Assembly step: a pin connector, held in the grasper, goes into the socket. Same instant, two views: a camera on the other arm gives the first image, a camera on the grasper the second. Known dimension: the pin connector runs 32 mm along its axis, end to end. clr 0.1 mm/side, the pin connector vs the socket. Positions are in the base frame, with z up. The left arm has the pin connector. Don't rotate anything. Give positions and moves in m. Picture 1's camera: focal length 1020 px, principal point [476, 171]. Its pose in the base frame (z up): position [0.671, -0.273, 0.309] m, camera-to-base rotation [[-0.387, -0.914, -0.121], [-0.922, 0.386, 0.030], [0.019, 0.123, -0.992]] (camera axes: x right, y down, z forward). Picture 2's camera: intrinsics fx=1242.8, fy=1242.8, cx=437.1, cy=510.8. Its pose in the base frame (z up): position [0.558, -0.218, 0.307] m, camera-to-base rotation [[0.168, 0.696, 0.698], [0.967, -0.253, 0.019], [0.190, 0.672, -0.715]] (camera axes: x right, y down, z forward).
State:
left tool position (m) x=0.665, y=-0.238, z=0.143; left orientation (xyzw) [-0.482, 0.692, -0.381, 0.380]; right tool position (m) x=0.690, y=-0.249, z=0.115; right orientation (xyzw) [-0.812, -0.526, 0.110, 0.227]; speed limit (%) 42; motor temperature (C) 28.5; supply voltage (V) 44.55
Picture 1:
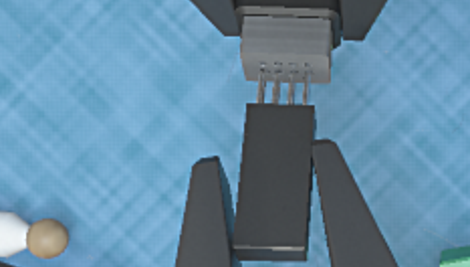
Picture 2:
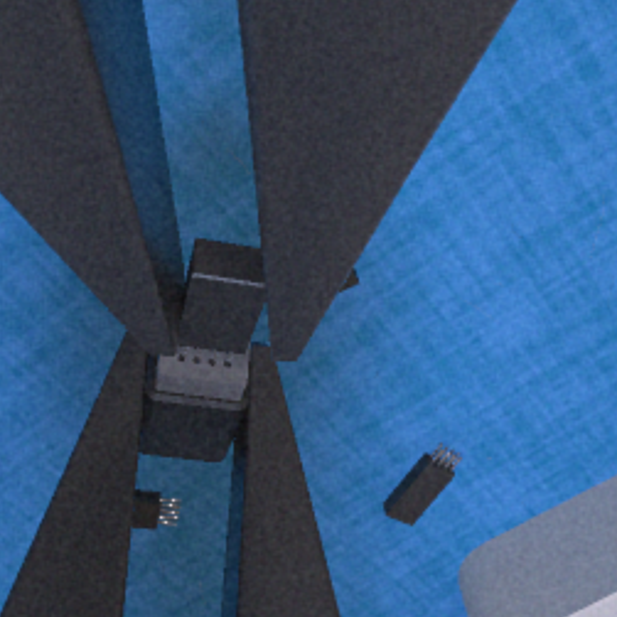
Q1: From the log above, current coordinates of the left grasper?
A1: x=0.665, y=-0.238, z=0.143
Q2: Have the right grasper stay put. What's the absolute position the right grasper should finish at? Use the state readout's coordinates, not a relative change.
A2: x=0.690, y=-0.249, z=0.115
